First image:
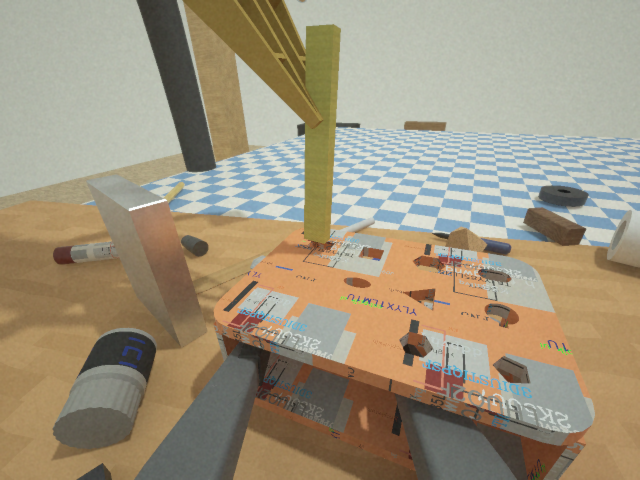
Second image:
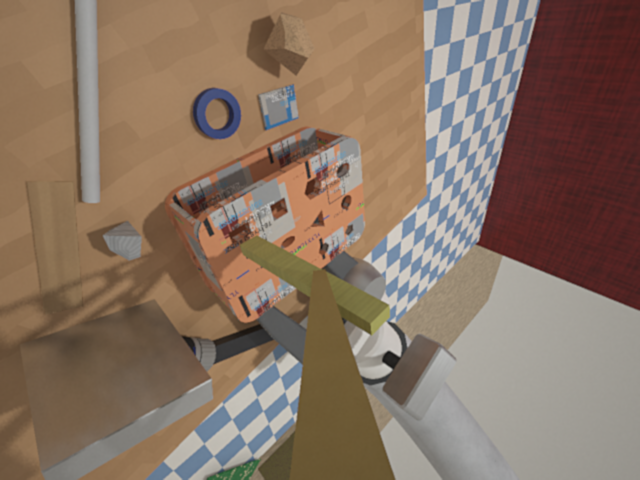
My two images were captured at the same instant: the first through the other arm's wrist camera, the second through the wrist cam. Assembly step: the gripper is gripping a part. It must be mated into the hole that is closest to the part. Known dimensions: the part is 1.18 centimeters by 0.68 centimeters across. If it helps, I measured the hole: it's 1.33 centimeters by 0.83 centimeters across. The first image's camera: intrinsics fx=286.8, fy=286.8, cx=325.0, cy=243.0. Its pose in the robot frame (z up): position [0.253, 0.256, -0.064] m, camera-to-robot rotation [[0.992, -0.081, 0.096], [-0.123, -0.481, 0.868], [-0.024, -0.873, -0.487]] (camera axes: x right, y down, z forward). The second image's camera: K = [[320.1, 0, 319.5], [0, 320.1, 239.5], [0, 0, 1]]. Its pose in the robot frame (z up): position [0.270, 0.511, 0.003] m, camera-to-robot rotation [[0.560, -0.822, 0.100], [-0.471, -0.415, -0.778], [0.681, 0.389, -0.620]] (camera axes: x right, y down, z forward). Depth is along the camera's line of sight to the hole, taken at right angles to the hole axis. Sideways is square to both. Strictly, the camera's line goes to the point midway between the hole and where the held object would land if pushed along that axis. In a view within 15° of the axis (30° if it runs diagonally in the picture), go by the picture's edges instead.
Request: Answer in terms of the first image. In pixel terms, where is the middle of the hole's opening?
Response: (321, 244)
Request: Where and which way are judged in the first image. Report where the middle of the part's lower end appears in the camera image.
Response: (317, 238)
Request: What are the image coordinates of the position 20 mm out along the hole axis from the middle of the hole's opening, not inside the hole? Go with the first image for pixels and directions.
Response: (319, 210)
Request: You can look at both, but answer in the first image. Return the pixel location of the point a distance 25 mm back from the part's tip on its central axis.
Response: (318, 191)
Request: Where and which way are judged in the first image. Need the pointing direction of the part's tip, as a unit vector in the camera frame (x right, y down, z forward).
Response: [-0.04, 0.90, 0.43]
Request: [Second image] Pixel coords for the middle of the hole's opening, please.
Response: (240, 233)
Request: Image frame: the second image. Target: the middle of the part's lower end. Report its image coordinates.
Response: (250, 245)
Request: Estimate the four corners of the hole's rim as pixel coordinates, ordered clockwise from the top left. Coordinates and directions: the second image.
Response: (227, 233), (247, 221), (252, 232), (232, 244)
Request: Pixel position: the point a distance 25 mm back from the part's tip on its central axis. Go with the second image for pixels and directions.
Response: (276, 260)
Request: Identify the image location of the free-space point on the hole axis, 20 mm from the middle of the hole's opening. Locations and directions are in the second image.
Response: (260, 247)
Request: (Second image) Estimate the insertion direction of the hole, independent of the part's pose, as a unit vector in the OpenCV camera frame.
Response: [-0.68, -0.39, 0.62]
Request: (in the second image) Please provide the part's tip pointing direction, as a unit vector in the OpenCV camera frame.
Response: [-0.69, -0.31, 0.65]
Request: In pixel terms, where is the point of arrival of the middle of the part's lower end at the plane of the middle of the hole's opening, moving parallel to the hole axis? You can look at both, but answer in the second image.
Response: (243, 240)
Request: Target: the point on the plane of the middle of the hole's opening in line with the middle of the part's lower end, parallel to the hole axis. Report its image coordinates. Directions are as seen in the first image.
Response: (317, 249)
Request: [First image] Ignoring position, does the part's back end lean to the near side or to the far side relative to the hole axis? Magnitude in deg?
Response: far side, 3 degrees
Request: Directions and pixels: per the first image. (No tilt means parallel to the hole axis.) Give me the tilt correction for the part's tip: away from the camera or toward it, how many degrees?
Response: Away from the camera, 3°
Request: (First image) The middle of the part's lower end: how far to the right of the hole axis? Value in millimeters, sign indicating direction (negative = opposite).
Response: -2.1
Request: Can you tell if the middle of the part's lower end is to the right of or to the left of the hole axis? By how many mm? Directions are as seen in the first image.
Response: left, 2.1 mm
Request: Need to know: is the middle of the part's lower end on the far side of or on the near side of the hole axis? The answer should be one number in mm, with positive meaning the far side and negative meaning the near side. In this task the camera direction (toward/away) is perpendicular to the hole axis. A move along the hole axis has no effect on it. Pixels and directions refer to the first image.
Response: -5.4
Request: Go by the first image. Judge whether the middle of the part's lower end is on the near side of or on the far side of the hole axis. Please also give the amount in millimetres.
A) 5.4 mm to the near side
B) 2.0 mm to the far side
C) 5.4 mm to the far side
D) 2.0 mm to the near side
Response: A
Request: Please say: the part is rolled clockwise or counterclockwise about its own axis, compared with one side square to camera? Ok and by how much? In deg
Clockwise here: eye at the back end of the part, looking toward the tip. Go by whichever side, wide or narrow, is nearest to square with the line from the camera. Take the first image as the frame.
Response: clockwise, 27 degrees
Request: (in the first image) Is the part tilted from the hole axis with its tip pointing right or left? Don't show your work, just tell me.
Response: left
